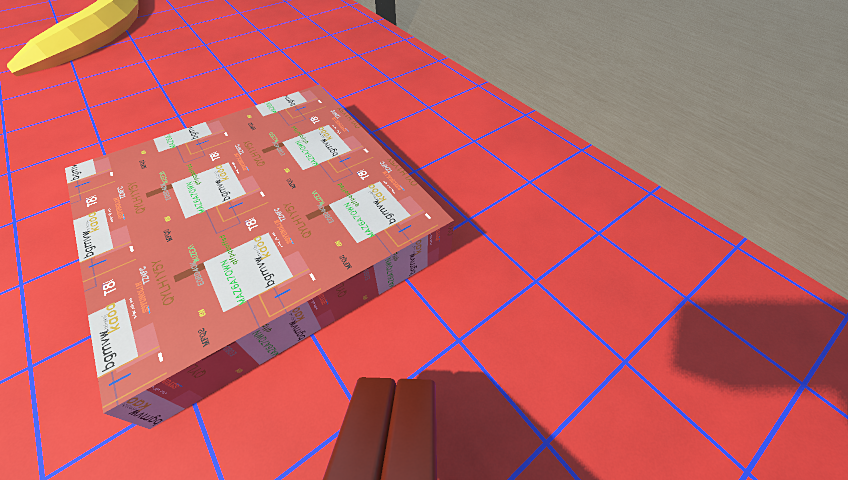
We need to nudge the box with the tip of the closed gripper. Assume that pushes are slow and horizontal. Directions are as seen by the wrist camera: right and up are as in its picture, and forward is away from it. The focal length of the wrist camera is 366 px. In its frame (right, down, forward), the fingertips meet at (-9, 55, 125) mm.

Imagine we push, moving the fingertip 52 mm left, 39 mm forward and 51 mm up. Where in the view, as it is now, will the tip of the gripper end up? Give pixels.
(287, 249)

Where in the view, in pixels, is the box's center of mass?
(257, 210)

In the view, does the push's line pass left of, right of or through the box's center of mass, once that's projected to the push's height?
Through it

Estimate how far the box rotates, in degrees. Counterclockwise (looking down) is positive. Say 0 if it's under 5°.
0
